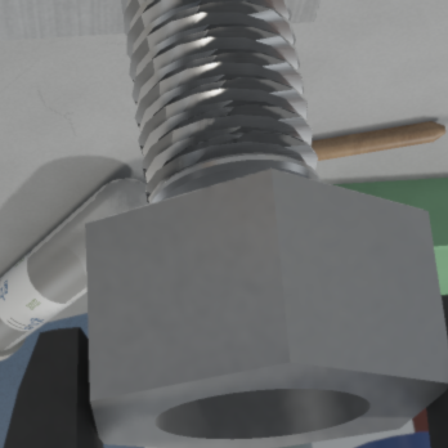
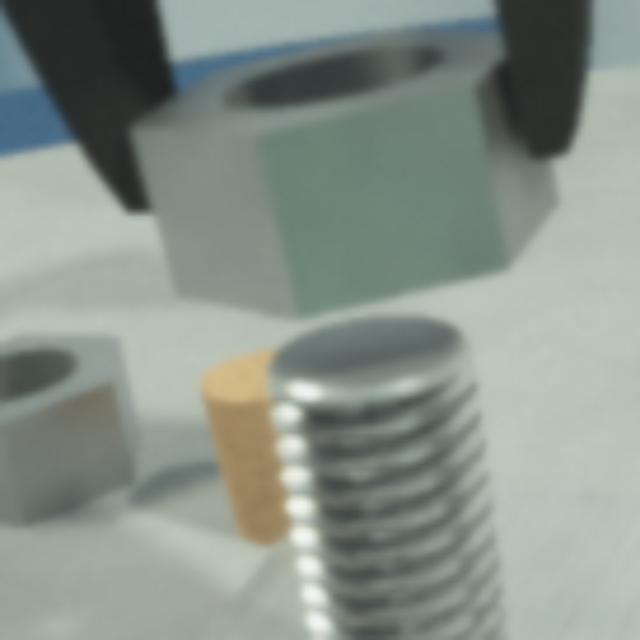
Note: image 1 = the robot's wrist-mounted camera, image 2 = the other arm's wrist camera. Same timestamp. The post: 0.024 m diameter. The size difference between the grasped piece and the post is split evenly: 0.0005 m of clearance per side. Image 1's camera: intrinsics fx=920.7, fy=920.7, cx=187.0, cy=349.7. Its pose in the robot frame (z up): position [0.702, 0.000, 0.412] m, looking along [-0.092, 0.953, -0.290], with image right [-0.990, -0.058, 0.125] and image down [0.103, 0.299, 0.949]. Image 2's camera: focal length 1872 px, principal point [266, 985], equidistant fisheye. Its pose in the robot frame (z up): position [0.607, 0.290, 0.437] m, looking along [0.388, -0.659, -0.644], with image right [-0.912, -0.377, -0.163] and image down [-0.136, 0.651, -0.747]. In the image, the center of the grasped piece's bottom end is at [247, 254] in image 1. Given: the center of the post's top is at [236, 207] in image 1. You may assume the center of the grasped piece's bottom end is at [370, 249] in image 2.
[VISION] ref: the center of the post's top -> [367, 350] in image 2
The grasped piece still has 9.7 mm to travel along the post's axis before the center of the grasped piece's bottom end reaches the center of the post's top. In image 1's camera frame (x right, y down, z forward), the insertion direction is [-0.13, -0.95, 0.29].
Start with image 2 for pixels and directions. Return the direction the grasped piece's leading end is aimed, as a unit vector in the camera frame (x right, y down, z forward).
[0.22, 0.75, 0.62]
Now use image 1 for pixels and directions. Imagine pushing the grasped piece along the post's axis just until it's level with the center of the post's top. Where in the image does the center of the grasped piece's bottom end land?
[236, 184]
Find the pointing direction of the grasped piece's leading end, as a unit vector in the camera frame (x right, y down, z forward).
[-0.06, -0.95, 0.30]
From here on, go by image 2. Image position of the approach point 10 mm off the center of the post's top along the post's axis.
[354, 266]
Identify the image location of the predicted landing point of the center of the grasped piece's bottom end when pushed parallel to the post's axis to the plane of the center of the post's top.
[382, 328]
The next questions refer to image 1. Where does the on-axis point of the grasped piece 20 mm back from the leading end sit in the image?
[261, 413]
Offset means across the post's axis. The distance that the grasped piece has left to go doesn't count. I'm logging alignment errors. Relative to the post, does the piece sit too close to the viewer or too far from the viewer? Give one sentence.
It sits too close to the viewer.
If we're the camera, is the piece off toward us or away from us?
toward us
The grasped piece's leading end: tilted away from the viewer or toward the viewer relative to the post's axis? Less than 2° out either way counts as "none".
none
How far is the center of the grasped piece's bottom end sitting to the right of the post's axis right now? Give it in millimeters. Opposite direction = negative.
+1
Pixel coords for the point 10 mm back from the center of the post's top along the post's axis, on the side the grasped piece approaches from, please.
[246, 276]
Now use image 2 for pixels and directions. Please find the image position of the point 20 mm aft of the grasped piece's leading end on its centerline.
[332, 80]
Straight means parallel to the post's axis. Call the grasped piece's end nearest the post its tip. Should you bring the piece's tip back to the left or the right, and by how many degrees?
The left, 3.5°
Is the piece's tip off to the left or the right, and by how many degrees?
The right, 3.5°
